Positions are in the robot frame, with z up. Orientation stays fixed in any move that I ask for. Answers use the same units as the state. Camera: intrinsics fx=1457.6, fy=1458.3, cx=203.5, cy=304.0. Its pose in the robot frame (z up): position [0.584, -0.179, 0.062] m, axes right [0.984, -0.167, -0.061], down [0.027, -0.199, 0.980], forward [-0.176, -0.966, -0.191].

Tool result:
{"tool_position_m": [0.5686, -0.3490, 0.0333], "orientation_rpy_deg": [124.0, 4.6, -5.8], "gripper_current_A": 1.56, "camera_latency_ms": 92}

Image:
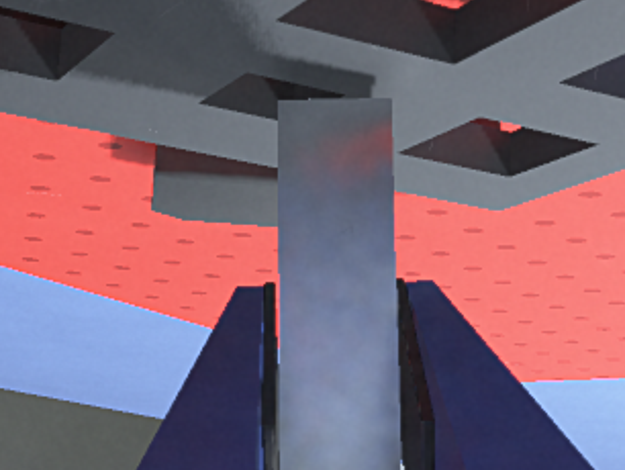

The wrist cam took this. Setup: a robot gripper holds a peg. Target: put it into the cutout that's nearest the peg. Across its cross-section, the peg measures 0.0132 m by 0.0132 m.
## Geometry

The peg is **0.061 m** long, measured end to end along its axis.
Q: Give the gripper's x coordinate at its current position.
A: 0.5686 m
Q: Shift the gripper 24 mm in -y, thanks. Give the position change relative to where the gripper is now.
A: [0.0000, -0.0240, 0.0000]
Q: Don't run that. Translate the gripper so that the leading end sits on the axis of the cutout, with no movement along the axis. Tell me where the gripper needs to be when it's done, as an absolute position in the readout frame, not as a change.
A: [0.5606, -0.3504, 0.0333]
